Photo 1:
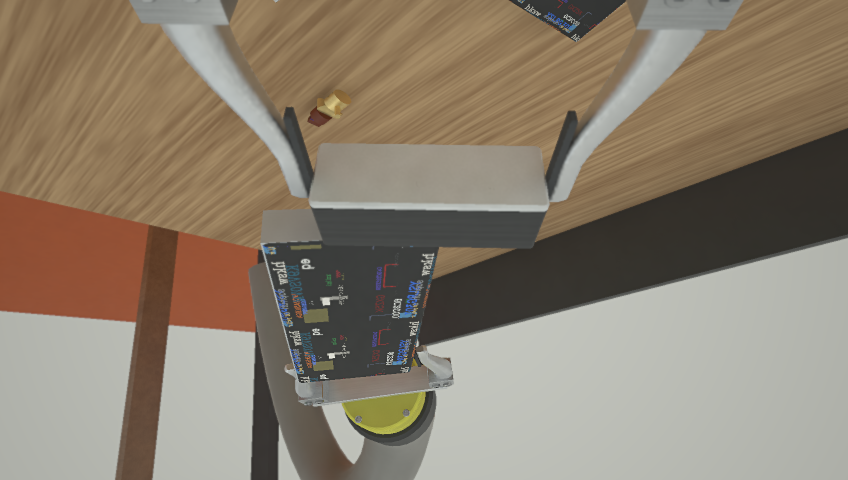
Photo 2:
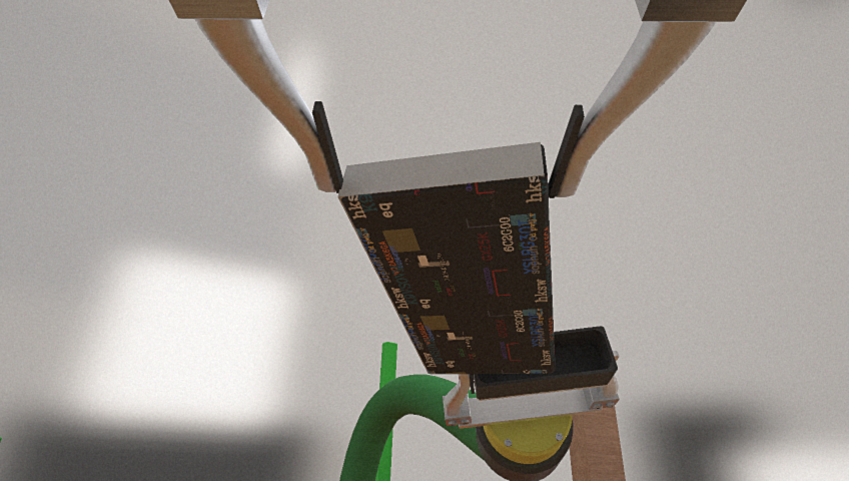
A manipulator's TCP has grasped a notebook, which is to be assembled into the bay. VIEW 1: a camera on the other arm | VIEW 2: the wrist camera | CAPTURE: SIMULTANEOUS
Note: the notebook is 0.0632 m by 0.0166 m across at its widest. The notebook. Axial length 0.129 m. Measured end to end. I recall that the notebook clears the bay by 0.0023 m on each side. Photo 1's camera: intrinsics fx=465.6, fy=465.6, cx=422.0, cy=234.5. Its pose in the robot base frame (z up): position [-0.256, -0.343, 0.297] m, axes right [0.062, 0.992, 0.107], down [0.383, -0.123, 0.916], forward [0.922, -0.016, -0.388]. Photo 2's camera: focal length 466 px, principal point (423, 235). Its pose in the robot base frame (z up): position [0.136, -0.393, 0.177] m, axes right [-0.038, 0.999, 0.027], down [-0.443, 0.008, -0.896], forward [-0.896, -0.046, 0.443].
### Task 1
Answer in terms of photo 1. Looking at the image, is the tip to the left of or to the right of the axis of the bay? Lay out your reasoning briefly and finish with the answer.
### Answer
Tip at (353, 222), bay at (428, 216)
Gap along the axis ≈ 4.8 mm
Pushed straight in, it lands at (352, 215)
Its miss has a component of 75.7 px to the left
Scale that way ≈ 2.87 px/mm
Offset = 75.7 / 2.87 = 26.4 mm
=> left
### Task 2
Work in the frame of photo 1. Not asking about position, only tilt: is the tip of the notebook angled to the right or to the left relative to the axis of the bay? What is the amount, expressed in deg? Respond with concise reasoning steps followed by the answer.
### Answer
Tip at (353, 222)
50 mm back along its center line: (354, 294)
If it were straight, that would be at (367, 283)
The difference has a component of 14.0 px to the left
At about 2.26 px/mm, that's 14.0 / 2.26 = 6.2 mm
Its tail end leans asin(6.2 / 50) = 7° that way, so its tip points to the right
=> 7° right
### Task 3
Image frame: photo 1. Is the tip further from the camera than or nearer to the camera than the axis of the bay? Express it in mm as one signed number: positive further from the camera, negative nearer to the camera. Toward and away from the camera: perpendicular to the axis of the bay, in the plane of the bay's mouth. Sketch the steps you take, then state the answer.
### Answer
Tip at (353, 222), bay at (428, 216)
Gap along the axis ≈ 4.8 mm
Pushed straight in, it lands at (352, 215)
Its miss has a component of 9.7 px further from the camera
Scale that way ≈ 2.36 px/mm
Offset = 9.7 / 2.36 = 4.1 mm
=> 4.1
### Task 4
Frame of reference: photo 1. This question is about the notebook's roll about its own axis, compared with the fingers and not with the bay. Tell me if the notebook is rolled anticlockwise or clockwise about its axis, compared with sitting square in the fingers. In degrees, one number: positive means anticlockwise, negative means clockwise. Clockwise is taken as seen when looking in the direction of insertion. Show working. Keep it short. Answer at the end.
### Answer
Across its tip, its midline runs from (263, 226) to (438, 219)
Square in the fingers, that would run from (263, 223) to (439, 221)
So it's rolled about 2° clockwise
=> -2
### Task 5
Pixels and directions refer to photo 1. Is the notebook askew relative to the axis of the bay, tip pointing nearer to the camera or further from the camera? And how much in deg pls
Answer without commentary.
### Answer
5° further
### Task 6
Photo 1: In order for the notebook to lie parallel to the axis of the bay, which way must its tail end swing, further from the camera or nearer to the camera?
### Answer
further
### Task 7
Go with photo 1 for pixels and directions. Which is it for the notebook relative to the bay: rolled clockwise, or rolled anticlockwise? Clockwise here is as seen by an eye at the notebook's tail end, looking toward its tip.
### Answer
clockwise
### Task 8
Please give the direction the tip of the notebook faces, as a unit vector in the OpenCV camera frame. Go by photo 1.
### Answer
[0.11, -0.61, -0.78]
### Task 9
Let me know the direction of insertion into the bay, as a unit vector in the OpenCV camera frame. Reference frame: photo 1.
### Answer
[0.00, -0.53, -0.85]
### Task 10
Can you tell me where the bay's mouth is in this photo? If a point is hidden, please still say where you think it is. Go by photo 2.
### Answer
(541, 355)
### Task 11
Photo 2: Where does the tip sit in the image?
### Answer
(489, 359)
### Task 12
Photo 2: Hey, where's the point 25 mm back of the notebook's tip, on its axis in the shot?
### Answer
(483, 335)
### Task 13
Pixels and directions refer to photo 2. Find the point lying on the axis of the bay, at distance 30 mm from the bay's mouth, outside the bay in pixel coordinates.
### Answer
(547, 332)
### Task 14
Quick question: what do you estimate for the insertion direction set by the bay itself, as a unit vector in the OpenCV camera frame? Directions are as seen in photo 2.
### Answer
[0.11, 0.58, 0.81]
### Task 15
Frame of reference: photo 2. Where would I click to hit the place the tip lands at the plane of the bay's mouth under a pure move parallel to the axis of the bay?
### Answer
(489, 362)
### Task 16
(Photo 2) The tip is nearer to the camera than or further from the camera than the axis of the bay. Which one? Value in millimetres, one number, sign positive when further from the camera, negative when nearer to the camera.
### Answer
-8.9
